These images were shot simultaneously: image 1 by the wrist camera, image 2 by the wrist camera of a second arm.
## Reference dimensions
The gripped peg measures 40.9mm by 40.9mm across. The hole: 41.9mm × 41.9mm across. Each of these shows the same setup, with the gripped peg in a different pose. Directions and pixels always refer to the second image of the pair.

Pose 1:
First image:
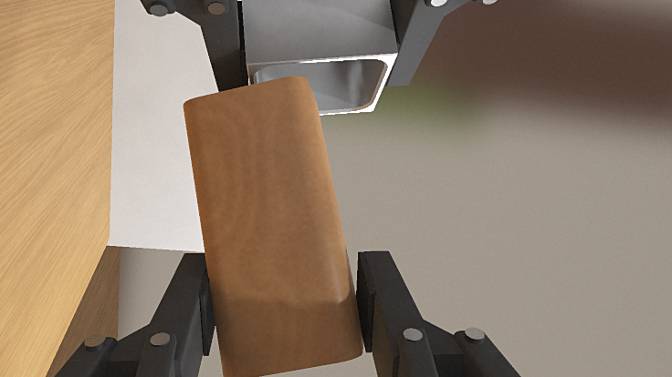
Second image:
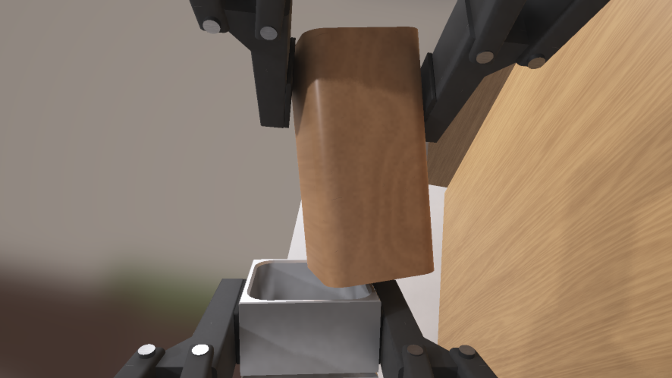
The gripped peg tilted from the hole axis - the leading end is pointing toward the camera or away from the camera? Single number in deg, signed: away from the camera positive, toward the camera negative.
-4
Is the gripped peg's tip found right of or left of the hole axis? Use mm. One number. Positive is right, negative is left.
22.3
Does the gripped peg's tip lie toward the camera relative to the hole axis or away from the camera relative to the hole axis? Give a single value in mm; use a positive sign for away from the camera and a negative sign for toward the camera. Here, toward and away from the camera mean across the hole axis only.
2.7
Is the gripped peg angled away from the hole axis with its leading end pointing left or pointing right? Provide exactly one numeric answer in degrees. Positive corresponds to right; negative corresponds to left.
6
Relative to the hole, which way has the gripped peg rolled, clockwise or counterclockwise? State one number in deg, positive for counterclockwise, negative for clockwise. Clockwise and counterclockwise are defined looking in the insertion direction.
11
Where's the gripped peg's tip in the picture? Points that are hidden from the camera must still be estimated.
(366, 267)
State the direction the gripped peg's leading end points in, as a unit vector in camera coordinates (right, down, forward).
[0.09, 0.99, 0.09]

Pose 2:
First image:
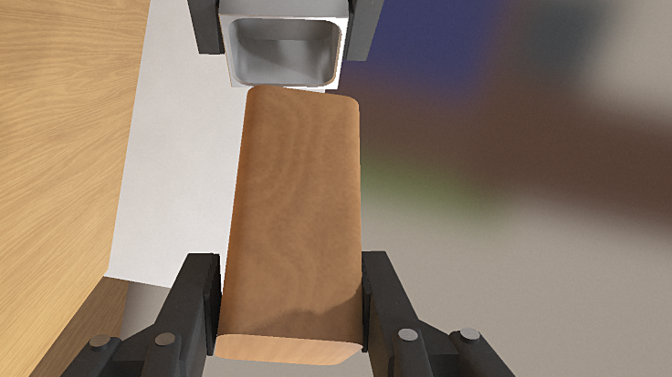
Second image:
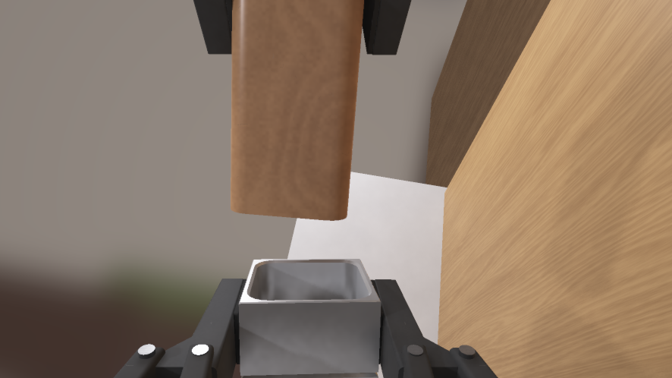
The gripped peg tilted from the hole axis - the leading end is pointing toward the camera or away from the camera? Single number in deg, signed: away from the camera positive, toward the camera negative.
5
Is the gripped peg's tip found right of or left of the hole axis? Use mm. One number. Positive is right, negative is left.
-5.5
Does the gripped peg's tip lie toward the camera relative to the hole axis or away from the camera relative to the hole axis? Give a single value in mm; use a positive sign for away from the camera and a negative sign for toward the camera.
3.9
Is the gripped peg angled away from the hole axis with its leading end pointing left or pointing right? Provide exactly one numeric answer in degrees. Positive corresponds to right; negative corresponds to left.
-3
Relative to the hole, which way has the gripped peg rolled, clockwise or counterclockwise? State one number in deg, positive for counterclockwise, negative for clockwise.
-8
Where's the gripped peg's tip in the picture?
(294, 202)
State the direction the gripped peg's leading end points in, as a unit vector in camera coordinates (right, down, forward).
[-0.06, 0.97, 0.25]
